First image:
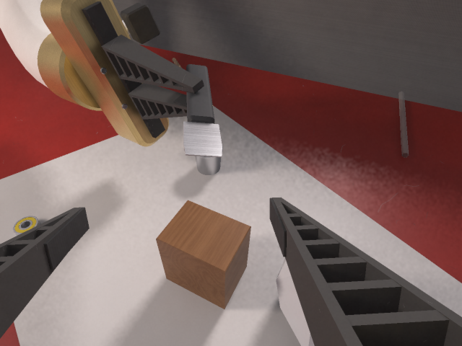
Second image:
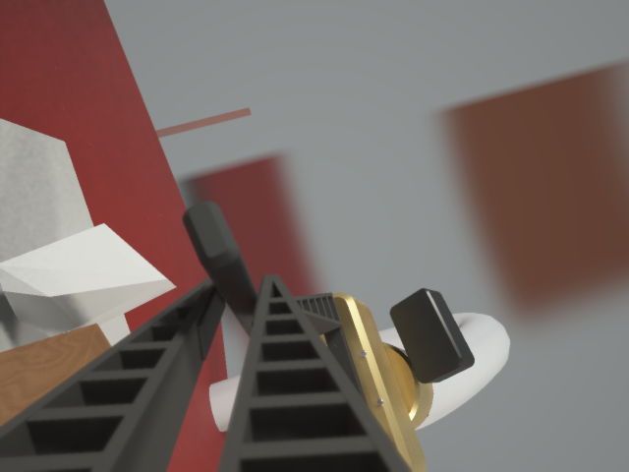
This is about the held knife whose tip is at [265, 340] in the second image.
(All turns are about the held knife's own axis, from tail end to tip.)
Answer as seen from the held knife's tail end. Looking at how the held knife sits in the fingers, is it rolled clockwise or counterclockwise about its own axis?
Counterclockwise
